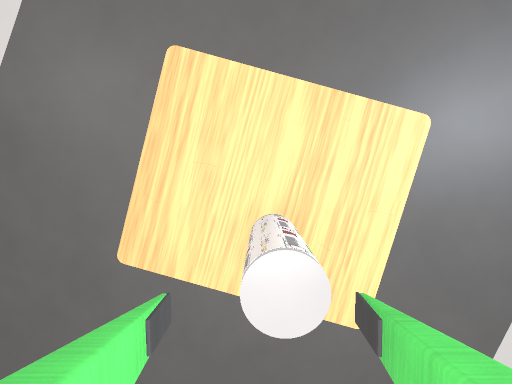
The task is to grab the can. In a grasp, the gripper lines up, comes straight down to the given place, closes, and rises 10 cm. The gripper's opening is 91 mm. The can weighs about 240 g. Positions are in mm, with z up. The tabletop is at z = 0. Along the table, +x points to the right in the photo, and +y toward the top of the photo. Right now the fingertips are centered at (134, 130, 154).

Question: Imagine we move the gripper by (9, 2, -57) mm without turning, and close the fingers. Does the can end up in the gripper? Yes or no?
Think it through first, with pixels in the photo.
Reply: Open fingertips: (212, 261) and (335, 261)
Their height above the table: 96 mm
Way in: clear.
The fingers overlap it by 38 mm from their tips.
Width at the pads: 53 mm
Once gripped, the pads press on it head-on.
Weight: about 240 g
Center of mass: (277, 256), 6 mm horizontally from the middle of where it's gripped
The pads can hold that.
Answer: Yes

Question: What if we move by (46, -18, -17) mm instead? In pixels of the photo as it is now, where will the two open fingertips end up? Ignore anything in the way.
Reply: (263, 322) and (424, 322)
